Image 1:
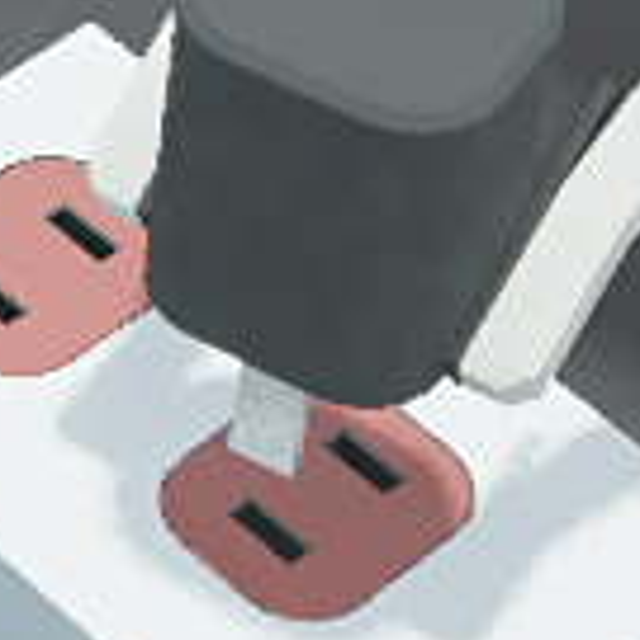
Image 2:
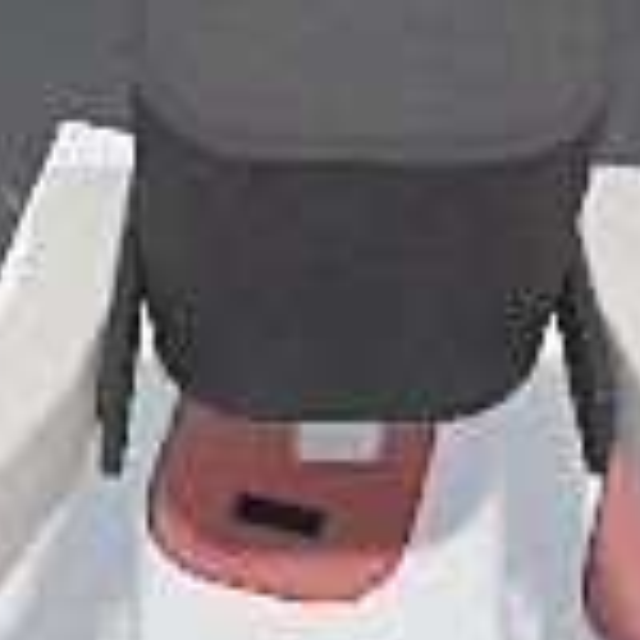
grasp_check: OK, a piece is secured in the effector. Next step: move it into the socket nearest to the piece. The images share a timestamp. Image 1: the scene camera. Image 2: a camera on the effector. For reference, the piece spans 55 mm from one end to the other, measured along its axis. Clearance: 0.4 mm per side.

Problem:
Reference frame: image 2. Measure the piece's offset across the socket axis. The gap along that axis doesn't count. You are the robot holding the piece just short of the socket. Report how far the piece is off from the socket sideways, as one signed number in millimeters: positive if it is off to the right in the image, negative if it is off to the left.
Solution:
+3.3 mm
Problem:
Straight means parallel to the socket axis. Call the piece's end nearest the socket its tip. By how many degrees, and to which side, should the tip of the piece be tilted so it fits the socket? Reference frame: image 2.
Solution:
3° to the right
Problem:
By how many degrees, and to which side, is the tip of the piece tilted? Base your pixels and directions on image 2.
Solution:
3° to the left
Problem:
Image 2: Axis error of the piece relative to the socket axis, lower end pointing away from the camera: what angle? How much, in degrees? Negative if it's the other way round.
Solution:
-1
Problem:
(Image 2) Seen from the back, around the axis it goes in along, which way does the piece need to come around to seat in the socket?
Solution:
Clockwise
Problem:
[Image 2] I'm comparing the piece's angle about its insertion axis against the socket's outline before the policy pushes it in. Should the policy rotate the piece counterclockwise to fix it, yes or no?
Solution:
No.
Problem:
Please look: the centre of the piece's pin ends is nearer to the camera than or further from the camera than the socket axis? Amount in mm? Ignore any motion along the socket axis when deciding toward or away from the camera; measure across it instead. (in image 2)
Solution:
Further, 1.1 mm
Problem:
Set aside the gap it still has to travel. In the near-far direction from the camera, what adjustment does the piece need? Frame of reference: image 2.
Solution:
Move it nearer the camera.
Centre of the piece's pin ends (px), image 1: (297, 414)
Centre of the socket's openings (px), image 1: (317, 495)
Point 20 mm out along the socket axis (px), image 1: (353, 360)
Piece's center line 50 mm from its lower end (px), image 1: (364, 31)
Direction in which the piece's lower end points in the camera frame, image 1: [0.06, 0.67, 0.74]
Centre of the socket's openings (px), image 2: (297, 448)
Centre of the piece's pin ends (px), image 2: (335, 383)
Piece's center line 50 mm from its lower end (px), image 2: (369, 22)
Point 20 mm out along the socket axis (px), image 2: (292, 350)
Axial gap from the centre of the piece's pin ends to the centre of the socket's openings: 10.9 mm
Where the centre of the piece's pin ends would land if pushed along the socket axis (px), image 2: (336, 435)
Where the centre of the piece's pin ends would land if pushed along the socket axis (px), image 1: (279, 487)
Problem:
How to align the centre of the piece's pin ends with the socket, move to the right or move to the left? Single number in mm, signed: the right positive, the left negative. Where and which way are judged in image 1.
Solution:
3.5
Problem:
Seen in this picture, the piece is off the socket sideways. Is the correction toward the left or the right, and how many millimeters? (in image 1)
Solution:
Toward the right, 3.5 mm
